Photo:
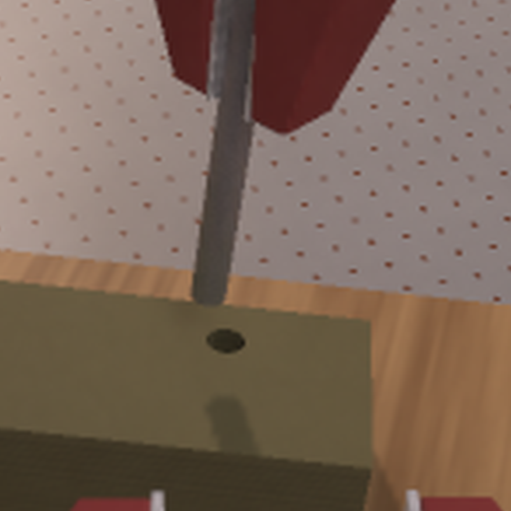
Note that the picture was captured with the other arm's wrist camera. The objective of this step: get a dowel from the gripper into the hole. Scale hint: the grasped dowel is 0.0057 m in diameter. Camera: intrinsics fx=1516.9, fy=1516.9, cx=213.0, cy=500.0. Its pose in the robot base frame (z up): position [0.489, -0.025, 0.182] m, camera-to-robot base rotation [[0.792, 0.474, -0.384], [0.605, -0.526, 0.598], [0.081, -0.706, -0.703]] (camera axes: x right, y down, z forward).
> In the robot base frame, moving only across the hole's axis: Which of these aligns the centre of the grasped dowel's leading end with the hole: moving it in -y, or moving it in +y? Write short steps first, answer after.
Move right ≈ 3.6 mm, along [0.83, 0.55, 0.00]
Move away from the camera ≈ 0.1 mm, along [-0.55, 0.83, 0.00]
y: 3.6 × 0.55 + 0.1 × 0.83 = 2.1 mm
Answer: +y
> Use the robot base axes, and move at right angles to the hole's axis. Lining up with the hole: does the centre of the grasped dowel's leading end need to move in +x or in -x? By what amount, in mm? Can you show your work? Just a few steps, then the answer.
Move right ≈ 3.6 mm, along [0.83, 0.55, 0.00]
Move away from the camera ≈ 0.1 mm, along [-0.55, 0.83, 0.00]
x: 3.6 × 0.83 + 0.1 × -0.55 = 2.9 mm
Answer: +x, 2.9 mm
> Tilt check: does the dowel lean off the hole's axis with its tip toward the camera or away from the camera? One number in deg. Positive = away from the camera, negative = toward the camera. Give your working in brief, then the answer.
If it were straight, the dowel would be seen about 53° from end-on
It's seen about 51° from end-on
Its tail end leans 53 - 51 = 2° toward the camera, so its tip points away from the camera
Answer: +2
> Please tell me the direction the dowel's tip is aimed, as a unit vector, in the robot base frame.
[-0.05, 0.00, -1.00]
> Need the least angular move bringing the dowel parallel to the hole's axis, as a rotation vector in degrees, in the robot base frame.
[0, -3, 0]
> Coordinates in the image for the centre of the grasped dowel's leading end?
[208, 295]
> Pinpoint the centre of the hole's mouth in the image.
[225, 340]
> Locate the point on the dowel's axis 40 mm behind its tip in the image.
[242, 73]
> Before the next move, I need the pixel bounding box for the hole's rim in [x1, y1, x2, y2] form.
[206, 328, 244, 353]
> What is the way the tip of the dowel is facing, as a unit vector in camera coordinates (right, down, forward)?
[-0.12, 0.68, 0.72]
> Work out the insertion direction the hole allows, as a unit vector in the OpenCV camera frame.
[-0.08, 0.71, 0.70]
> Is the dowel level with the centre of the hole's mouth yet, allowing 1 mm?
No
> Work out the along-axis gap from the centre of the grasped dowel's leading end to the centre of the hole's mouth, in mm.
8.9 mm
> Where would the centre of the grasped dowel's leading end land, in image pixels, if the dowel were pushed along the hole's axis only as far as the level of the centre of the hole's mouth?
[203, 338]
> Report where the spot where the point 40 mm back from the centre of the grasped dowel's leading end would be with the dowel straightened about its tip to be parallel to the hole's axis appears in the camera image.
[230, 67]
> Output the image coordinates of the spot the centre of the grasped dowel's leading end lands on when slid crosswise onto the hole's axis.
[230, 297]
